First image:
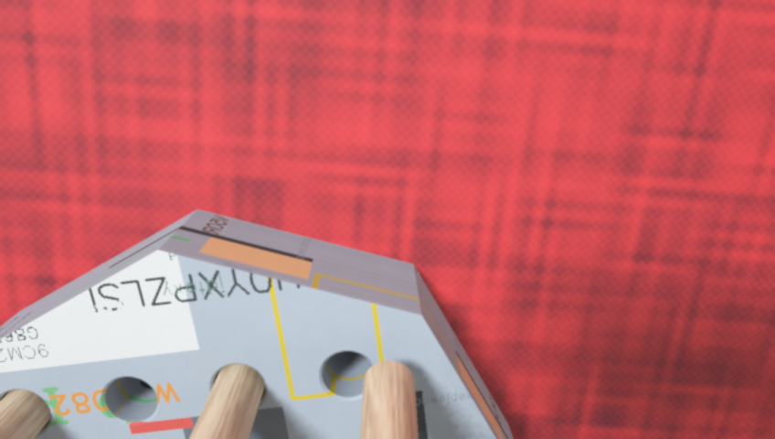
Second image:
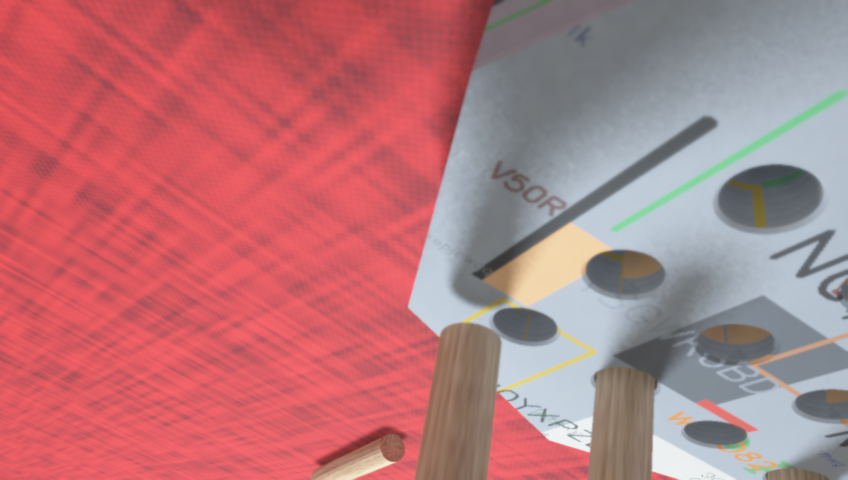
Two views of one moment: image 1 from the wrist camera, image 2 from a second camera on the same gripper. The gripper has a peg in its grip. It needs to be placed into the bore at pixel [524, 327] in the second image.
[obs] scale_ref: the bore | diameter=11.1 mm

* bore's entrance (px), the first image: [348, 376]
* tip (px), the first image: [389, 382]
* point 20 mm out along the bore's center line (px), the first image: [343, 438]
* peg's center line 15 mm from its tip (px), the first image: [389, 436]
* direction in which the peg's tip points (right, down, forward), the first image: [0.01, -0.37, 0.93]
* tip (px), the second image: [470, 340]
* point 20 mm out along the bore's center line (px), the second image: [505, 438]
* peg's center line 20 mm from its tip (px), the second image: [453, 458]
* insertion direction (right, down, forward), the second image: [0.24, -0.76, 0.60]
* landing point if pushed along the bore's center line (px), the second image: [478, 307]
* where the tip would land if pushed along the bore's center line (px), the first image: [388, 364]
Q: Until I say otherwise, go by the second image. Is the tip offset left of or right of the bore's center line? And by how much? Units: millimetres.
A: left, 8.3 mm
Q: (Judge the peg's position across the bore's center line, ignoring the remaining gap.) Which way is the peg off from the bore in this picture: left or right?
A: left
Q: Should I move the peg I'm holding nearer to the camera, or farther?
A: I should move it farther.
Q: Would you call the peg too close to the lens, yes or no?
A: Yes
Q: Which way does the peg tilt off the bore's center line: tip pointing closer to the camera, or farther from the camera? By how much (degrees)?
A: farther, 3 degrees
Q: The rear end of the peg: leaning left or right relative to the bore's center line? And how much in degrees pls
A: right, 4 degrees
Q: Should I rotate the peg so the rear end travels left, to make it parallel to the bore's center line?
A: yes
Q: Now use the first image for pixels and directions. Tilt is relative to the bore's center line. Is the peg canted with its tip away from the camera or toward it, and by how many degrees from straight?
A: Tip toward the camera, 5°
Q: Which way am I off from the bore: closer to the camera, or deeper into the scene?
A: Closer to the camera.
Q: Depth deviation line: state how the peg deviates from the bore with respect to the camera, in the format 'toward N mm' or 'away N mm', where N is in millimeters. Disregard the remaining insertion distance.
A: toward 2.8 mm
